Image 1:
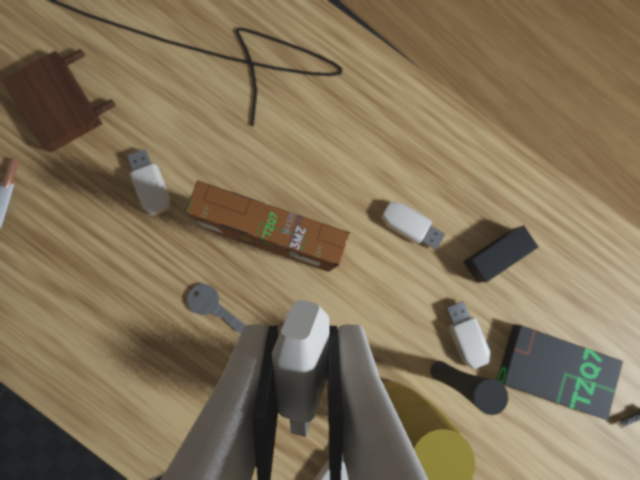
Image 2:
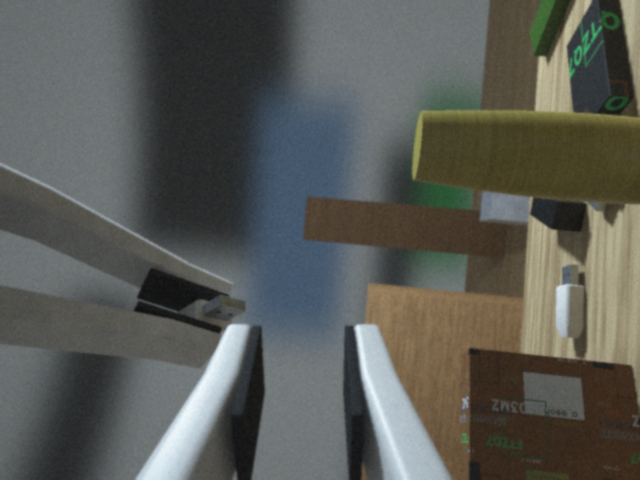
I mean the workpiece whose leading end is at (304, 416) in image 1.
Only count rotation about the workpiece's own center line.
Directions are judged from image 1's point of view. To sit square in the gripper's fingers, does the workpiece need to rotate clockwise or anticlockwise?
Anticlockwise
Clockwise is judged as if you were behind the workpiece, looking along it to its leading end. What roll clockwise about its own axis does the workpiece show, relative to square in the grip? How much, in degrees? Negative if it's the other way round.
+16
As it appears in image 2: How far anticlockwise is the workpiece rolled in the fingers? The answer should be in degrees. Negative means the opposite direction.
+16
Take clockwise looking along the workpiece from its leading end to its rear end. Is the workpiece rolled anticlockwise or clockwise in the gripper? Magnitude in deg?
16 degrees anticlockwise
